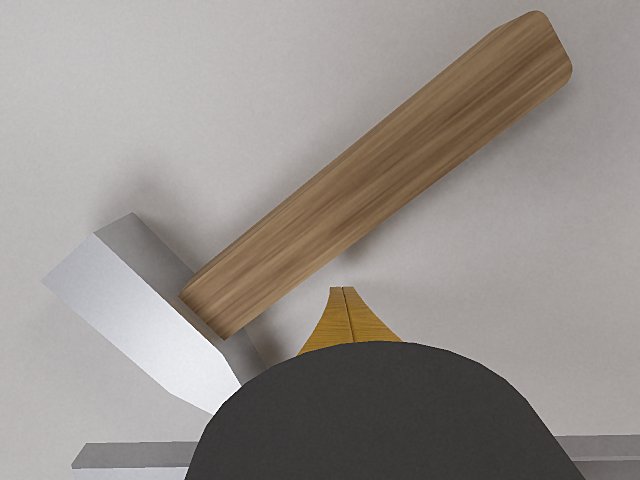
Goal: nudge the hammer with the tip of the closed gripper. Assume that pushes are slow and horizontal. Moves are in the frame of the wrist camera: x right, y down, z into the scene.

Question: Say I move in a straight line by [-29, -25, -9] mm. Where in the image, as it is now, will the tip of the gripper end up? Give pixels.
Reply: [272, 234]

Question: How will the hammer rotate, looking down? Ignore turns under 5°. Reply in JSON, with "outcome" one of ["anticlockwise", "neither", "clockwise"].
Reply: {"outcome": "anticlockwise"}

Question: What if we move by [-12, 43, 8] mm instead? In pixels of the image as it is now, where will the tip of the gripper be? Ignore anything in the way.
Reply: [313, 385]

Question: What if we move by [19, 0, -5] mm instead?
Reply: [388, 294]

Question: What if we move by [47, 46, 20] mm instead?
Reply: [436, 382]
